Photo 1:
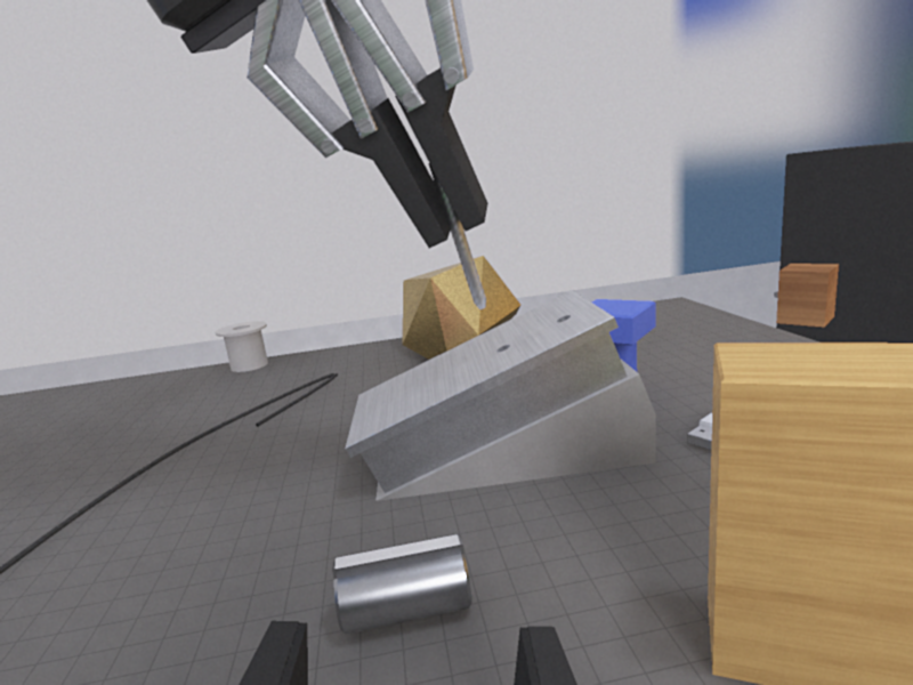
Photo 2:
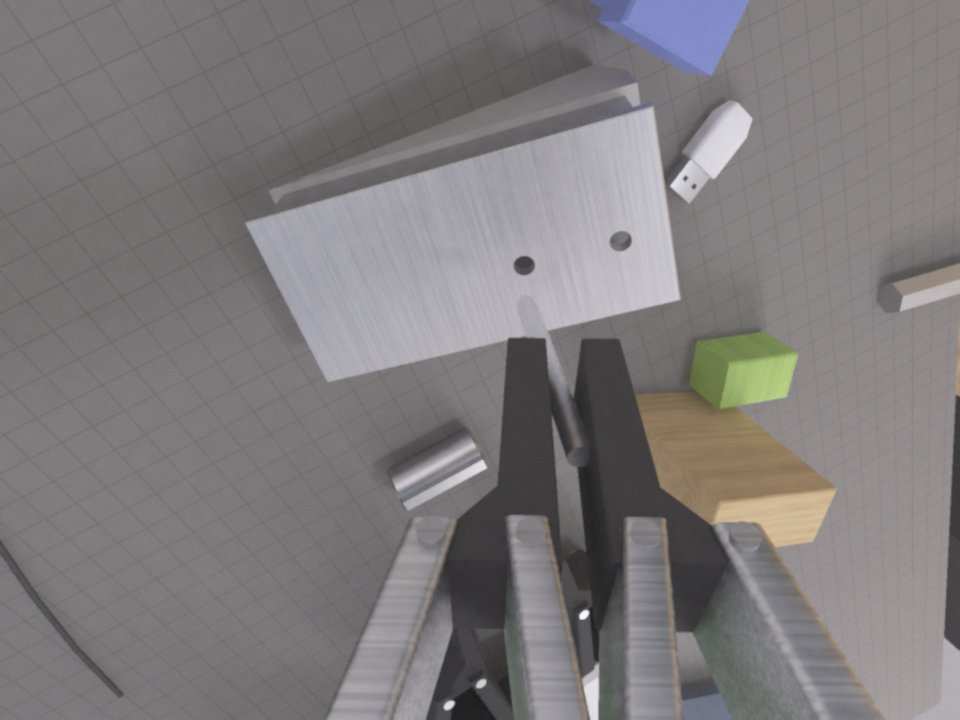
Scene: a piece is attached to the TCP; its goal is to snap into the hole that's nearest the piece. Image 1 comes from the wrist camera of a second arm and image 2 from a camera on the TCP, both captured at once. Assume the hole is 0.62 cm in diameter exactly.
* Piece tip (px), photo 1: (482, 307)
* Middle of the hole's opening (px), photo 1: (503, 348)
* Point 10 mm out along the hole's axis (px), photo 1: (493, 327)
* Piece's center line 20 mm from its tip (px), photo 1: (467, 261)
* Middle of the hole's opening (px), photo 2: (524, 265)
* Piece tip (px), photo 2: (524, 299)
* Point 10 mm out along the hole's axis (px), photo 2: (525, 281)
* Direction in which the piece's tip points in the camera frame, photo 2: [-0.13, -0.57, 0.81]
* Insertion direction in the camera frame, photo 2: [0.02, -0.56, 0.83]
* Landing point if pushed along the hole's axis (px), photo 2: (522, 266)
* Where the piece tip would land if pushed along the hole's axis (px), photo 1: (502, 348)

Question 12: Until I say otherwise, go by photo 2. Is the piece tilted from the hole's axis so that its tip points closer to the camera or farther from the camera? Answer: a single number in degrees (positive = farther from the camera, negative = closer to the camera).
-2

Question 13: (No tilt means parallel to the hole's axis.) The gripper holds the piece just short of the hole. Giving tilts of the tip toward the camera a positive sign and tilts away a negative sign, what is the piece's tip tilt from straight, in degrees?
+2°

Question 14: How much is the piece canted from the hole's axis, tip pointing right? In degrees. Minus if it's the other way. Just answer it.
-8

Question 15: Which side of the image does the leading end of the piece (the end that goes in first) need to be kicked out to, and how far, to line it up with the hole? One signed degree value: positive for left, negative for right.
-8°

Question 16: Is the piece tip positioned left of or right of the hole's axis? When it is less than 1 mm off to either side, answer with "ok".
ok
